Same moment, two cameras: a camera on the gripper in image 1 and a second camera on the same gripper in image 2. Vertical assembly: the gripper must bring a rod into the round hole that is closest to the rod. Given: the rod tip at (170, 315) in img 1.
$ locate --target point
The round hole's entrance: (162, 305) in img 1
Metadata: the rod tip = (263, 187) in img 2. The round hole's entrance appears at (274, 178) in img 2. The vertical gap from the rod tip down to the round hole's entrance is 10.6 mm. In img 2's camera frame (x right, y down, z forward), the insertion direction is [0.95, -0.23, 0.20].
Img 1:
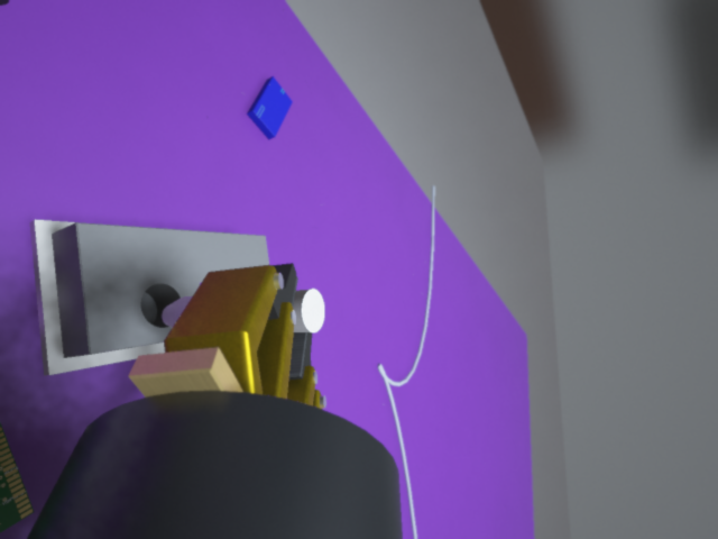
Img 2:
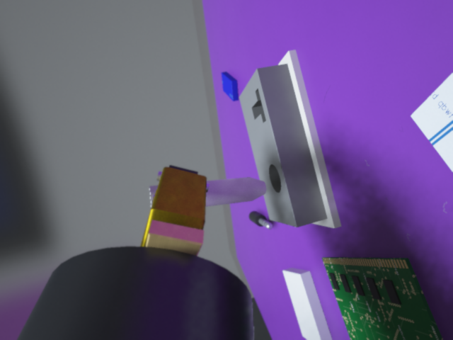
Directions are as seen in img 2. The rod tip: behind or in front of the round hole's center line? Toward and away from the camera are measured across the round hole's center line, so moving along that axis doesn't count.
in front
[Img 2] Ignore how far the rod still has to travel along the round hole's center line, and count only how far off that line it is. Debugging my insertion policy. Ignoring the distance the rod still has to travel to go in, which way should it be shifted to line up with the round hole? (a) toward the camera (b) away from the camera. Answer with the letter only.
b
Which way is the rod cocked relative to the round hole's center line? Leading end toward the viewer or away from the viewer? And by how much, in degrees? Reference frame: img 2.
away, 6 degrees
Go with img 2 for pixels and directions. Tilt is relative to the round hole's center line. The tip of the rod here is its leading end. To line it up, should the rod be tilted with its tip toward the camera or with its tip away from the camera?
Tilt it 6° with its tip toward the camera.
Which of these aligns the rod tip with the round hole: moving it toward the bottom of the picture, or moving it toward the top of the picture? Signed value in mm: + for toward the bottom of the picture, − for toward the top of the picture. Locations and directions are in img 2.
-3.9
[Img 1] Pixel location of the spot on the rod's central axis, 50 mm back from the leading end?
(270, 312)
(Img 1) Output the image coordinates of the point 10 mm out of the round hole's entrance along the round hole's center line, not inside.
(176, 302)
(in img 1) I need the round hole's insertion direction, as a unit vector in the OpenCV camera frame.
[-0.83, 0.17, 0.53]
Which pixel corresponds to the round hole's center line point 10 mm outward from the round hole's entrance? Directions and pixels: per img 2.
(260, 182)
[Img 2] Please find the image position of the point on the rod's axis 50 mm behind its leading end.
(183, 195)
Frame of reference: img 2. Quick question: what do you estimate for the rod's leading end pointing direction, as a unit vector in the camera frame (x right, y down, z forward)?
[0.95, -0.08, 0.29]
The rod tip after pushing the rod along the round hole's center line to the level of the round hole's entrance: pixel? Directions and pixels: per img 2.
(278, 183)
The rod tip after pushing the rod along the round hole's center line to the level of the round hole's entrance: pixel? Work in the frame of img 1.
(155, 318)
